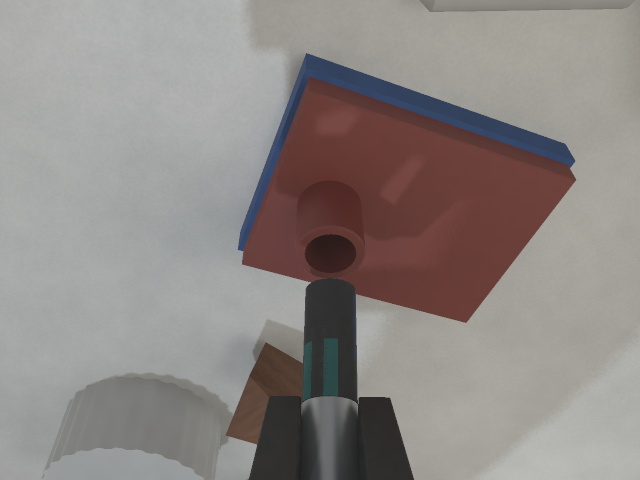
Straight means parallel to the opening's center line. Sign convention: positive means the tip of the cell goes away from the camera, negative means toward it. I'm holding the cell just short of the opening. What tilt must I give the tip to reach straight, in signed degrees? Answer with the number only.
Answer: 16
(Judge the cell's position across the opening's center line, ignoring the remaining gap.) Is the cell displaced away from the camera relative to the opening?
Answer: Yes
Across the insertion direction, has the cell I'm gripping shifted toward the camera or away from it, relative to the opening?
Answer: It has shifted away from the camera.
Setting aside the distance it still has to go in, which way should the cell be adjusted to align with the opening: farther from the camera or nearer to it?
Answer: Nearer
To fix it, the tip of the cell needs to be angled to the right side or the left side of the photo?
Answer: It needs to be angled to the left side.
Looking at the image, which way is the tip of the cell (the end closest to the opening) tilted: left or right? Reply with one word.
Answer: right
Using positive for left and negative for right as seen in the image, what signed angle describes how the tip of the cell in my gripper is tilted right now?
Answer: -2°
